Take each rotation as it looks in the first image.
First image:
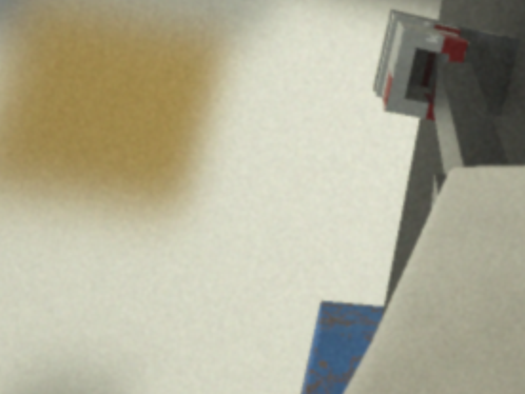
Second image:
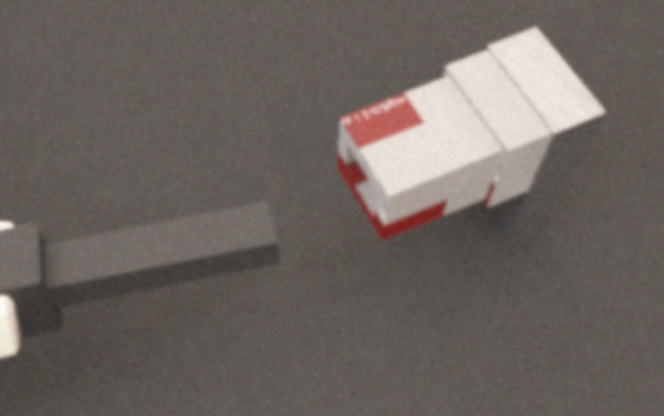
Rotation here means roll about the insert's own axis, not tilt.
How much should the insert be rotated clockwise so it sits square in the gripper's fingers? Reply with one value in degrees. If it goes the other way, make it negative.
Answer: -8
